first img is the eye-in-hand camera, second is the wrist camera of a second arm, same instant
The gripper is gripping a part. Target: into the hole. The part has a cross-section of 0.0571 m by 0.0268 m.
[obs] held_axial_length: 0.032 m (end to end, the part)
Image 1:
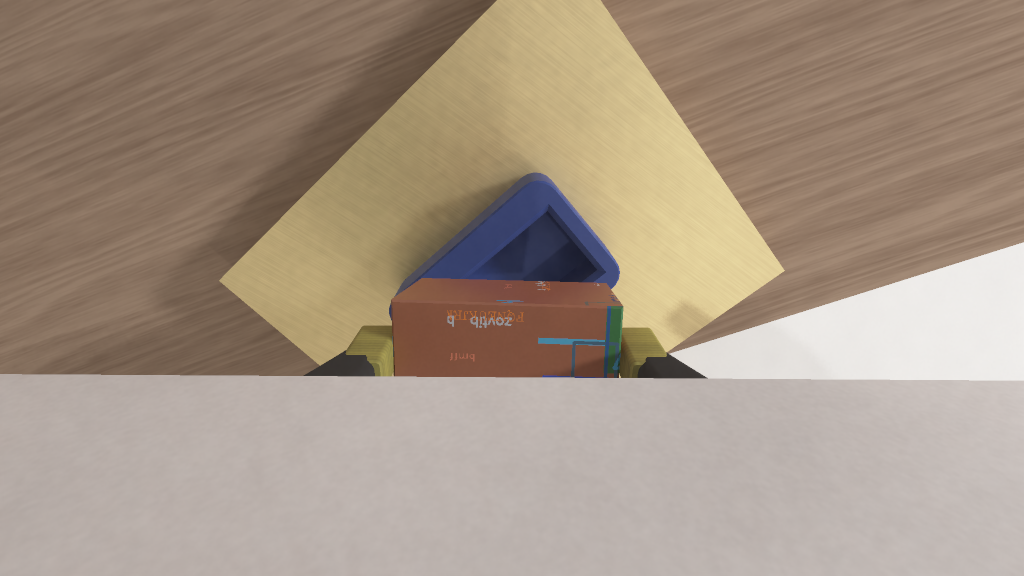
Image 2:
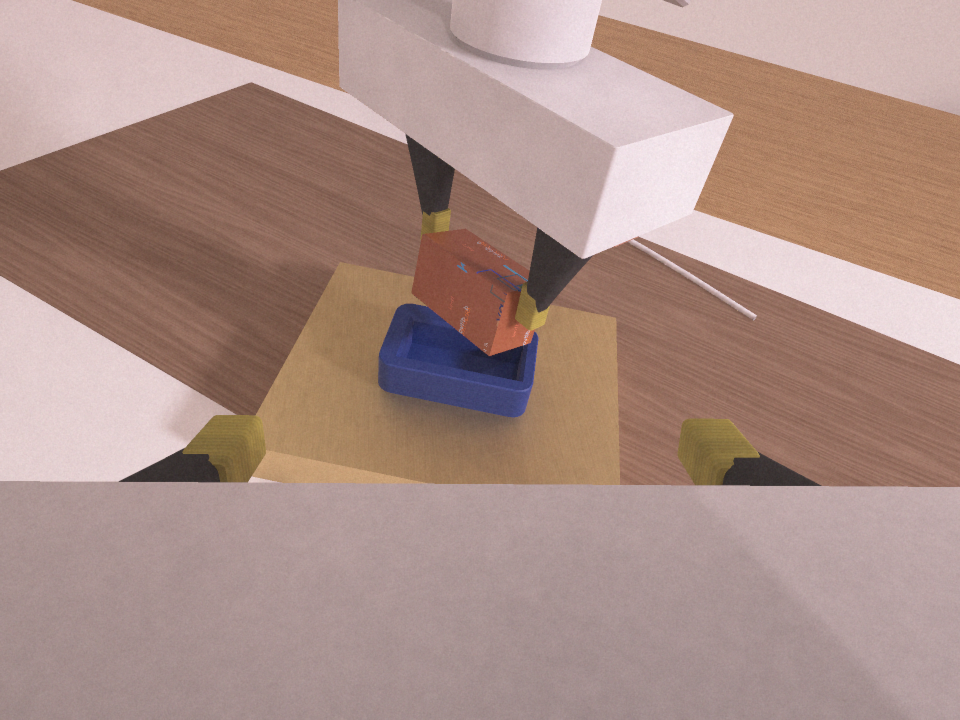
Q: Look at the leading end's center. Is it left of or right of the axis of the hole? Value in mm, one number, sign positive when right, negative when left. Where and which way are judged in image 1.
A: 1
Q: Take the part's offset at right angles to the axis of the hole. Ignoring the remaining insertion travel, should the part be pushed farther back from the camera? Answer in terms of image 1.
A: No.
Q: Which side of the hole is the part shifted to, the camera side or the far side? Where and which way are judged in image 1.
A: The far side, 1 mm.
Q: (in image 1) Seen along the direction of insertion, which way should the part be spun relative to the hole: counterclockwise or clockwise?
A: It should be spun counterclockwise.
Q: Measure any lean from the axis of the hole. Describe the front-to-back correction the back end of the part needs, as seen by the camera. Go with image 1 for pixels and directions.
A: Leaning away from the camera
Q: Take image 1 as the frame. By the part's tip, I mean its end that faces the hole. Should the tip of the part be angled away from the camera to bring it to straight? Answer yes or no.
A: no
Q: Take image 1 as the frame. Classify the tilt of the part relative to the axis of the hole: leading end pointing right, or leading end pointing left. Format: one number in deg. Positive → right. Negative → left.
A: 4.1
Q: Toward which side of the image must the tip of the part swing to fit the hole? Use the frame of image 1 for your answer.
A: Left
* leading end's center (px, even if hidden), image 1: (512, 321)
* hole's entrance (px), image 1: (509, 294)
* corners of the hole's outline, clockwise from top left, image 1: (423, 316), (547, 212), (598, 271), (475, 366)
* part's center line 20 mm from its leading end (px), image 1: (508, 341)
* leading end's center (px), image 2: (469, 318)
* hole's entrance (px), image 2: (464, 347)
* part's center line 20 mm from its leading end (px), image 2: (478, 281)
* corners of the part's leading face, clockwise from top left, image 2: (412, 294), (452, 286), (528, 343), (489, 356)
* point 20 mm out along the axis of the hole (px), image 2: (469, 316)
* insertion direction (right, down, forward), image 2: [-0.14, 0.70, 0.70]
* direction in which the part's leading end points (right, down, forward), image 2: [-0.22, 0.81, 0.55]
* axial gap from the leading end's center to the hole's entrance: 20 mm
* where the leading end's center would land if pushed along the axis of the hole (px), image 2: (464, 348)
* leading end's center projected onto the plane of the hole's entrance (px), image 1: (511, 297)
